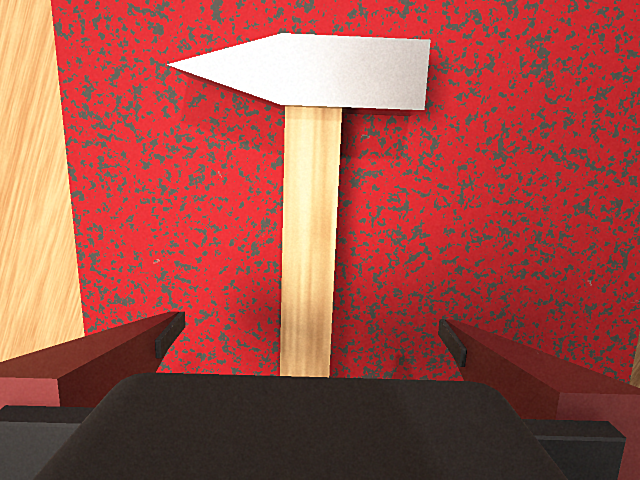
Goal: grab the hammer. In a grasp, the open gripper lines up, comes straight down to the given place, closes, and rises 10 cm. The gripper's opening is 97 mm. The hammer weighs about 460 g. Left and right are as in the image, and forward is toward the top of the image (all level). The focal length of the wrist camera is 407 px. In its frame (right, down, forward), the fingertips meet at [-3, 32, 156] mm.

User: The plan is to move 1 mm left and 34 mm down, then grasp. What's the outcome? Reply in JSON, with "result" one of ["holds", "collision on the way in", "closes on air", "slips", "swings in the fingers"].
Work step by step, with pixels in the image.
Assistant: Open fingertips: [207, 290] and [415, 296]
Their height above the table: 14 mm
Way in: clear.
The fingers overlap it by 6 mm from their tips.
Width at the pads: 23 mm
Once gripped, the pads press on it head-on.
Weight: about 460 g
Center of mass: [321, 104], 84 mm horizontally from the middle of where it's gripped
That's more twist than the pads can resist.
Answer: {"result": "swings in the fingers"}

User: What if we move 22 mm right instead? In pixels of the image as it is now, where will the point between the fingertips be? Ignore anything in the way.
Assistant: [368, 322]

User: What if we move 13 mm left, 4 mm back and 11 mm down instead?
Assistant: [280, 320]

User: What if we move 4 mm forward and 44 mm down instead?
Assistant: [313, 278]

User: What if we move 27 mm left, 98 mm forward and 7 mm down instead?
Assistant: [235, 53]

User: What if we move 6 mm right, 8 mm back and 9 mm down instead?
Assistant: [328, 332]

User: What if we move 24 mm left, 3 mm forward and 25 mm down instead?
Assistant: [257, 293]

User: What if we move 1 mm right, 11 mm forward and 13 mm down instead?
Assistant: [315, 285]
